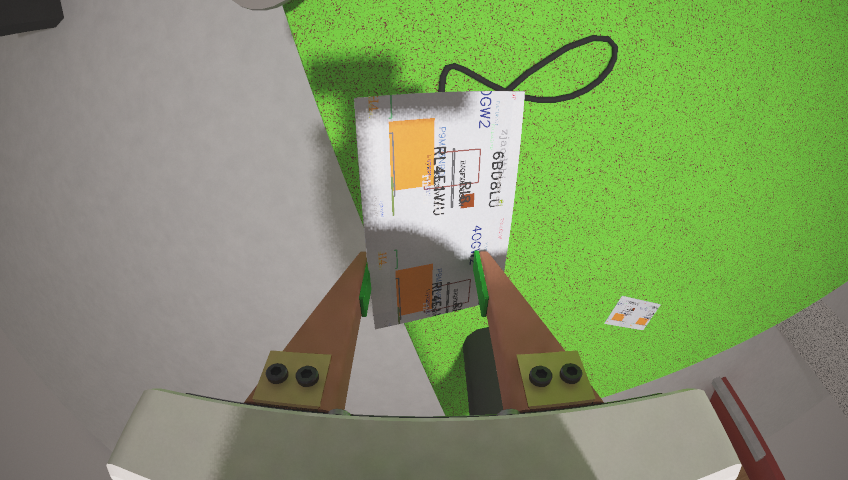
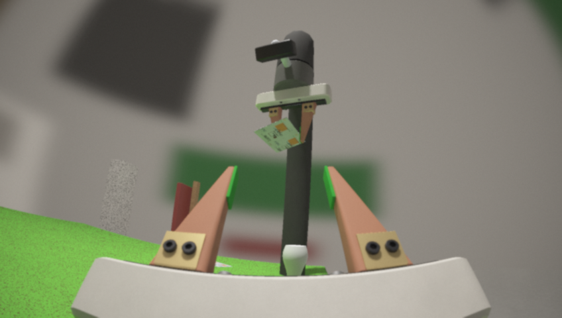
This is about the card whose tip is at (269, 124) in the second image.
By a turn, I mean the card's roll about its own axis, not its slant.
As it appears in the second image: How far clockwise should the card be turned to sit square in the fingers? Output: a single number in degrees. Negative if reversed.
19

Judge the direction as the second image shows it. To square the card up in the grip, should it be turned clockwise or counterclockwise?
clockwise
